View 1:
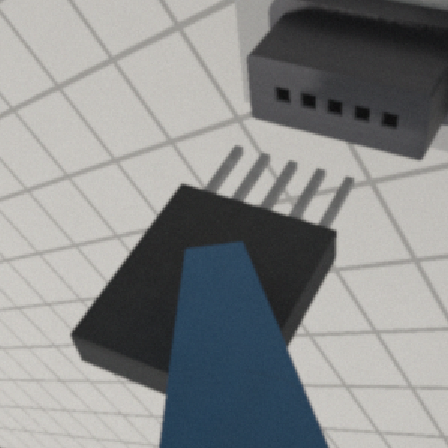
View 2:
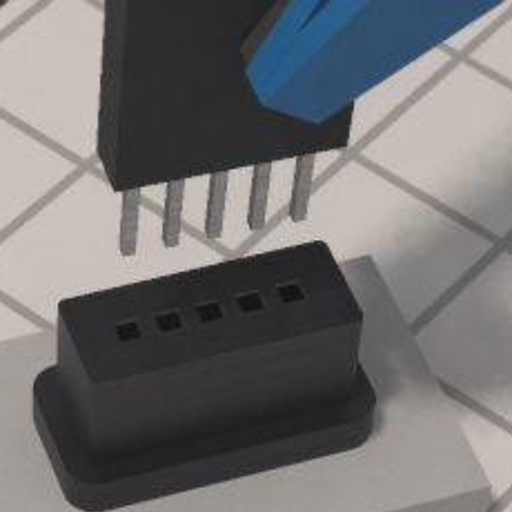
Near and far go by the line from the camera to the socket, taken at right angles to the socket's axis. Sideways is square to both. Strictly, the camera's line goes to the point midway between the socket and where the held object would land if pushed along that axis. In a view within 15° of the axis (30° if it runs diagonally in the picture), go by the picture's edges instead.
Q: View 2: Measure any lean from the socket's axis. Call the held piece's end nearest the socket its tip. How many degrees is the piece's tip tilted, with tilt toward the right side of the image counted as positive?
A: -2°
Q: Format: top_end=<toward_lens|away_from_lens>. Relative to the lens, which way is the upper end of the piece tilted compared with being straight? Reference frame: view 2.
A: top_end=toward_lens
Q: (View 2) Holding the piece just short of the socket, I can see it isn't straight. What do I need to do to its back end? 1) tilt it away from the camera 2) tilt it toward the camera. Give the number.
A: 1
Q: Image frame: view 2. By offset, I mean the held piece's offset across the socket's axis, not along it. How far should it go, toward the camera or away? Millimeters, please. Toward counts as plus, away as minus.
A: -1 mm
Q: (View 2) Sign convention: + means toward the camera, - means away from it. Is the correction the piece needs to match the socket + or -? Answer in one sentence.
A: The correction is -.
